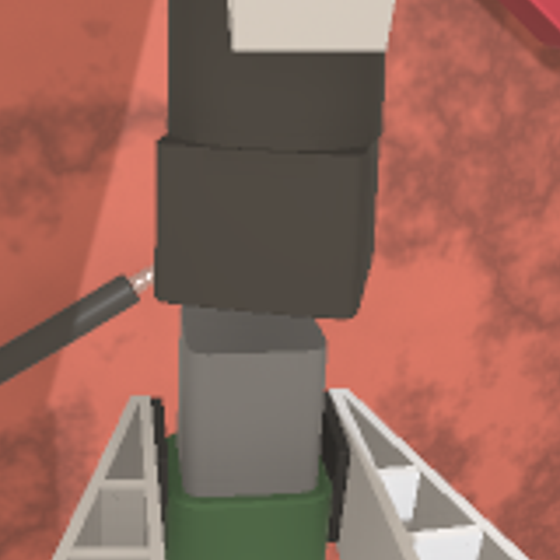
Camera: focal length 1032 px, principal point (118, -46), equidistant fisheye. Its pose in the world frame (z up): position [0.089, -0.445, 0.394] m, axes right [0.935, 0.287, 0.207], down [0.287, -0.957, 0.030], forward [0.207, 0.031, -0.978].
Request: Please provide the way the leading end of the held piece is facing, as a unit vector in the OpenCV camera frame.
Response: [0.00, 1.00, 0.04]

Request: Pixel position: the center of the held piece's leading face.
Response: (270, 278)

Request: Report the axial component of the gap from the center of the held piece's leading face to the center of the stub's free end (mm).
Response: 9.0

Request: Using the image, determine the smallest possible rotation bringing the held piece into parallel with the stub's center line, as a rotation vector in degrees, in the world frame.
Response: [0, 0, 0]

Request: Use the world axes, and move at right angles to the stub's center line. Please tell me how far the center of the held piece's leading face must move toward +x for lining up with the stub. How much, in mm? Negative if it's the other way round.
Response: -0.5

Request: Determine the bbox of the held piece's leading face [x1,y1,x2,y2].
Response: [150, 242, 374, 321]

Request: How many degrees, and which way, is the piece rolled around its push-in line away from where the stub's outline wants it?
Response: 19° clockwise.

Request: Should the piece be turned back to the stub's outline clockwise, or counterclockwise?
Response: counterclockwise

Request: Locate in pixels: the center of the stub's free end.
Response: (251, 325)

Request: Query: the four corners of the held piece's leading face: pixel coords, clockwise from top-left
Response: (200, 242), (374, 255), (355, 321), (150, 302)

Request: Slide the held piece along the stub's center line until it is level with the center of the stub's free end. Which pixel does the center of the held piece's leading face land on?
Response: (267, 339)

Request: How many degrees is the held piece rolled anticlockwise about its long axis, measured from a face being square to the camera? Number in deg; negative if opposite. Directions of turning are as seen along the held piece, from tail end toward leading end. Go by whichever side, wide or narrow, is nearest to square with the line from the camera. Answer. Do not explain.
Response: -10

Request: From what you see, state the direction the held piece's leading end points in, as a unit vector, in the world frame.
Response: [0.29, -0.96, -0.01]

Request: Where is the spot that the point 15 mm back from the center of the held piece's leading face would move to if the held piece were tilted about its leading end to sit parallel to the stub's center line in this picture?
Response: (274, 171)

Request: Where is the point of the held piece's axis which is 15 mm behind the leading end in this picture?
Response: (274, 171)

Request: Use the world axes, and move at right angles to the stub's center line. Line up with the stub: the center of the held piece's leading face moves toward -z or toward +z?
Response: -z

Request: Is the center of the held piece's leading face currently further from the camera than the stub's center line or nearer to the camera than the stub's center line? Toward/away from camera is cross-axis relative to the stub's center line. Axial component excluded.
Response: Nearer

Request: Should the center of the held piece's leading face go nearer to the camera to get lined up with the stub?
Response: No
